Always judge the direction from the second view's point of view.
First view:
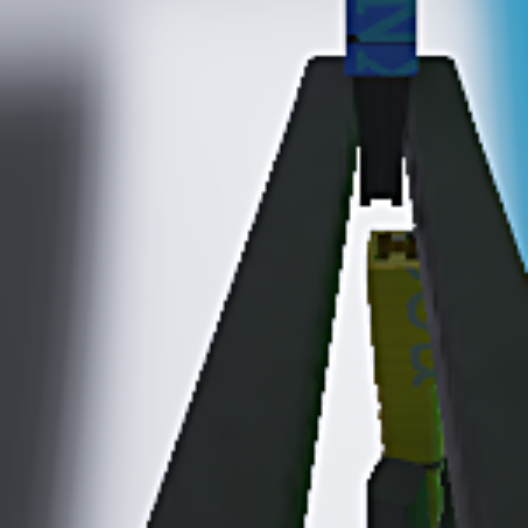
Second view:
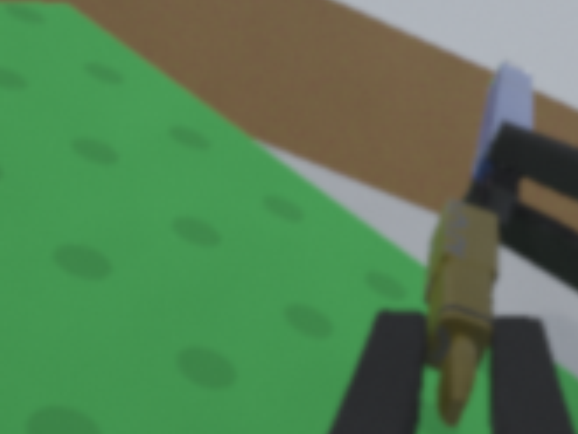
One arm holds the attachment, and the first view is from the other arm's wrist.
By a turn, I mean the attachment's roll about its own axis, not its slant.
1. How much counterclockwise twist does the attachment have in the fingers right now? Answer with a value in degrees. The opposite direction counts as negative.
-19
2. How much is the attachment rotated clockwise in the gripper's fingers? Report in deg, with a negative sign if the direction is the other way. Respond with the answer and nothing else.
+19
